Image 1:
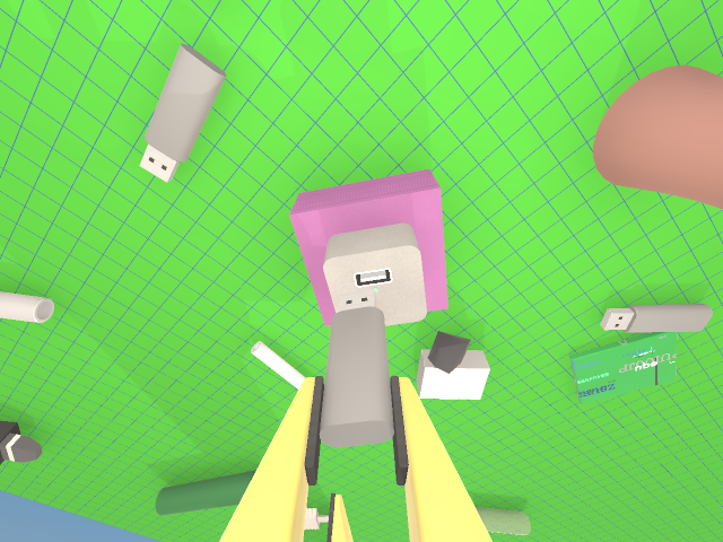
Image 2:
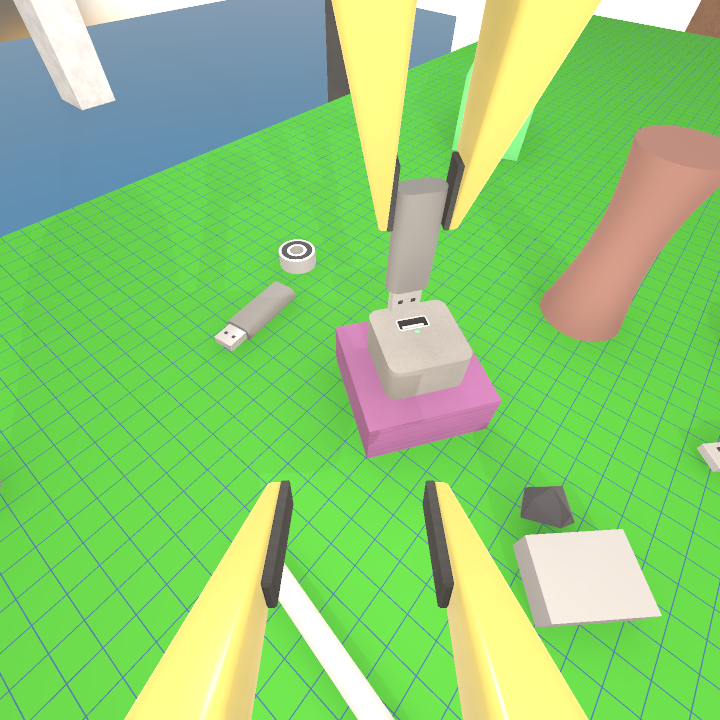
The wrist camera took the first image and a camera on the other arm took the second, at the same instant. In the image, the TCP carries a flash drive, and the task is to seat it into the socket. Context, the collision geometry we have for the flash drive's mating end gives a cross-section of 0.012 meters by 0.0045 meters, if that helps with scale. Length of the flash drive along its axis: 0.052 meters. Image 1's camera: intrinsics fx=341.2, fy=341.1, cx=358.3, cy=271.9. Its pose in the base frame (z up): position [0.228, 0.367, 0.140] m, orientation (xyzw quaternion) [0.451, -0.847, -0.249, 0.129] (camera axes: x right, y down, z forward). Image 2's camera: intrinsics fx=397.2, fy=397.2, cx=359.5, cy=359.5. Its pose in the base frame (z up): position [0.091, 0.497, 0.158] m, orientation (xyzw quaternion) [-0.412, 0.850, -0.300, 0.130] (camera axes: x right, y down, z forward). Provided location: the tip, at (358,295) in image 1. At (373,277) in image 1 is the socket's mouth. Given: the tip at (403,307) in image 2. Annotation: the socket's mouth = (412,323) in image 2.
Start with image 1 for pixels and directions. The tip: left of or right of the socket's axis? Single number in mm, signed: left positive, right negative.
5
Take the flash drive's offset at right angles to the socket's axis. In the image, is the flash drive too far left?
Yes
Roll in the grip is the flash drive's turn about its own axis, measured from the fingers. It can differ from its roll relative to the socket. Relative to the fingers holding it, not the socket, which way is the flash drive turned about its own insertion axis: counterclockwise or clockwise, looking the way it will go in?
Counterclockwise
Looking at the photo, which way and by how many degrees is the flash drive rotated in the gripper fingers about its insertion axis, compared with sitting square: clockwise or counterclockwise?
counterclockwise, 12°
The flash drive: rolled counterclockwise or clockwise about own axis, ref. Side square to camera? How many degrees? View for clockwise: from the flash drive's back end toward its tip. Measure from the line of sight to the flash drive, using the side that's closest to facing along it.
counterclockwise, 13 deg
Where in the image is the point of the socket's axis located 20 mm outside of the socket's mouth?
(374,312)
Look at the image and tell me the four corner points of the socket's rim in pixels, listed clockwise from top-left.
(354,274), (388,269), (390,281), (357,286)
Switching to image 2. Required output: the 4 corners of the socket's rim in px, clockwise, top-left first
(396,321), (424,316), (428,324), (400,330)
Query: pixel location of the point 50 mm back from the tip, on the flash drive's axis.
(421,190)
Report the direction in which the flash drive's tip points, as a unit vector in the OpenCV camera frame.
[-0.03, 0.62, 0.79]
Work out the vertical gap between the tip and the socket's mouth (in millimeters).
10 mm
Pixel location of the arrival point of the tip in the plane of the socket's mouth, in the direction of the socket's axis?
(400,324)
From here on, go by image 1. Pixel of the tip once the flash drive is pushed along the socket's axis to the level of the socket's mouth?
(358,279)
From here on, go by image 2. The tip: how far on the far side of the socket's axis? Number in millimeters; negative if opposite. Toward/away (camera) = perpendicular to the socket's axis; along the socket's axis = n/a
-2
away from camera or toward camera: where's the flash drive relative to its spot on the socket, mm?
toward camera, 2 mm
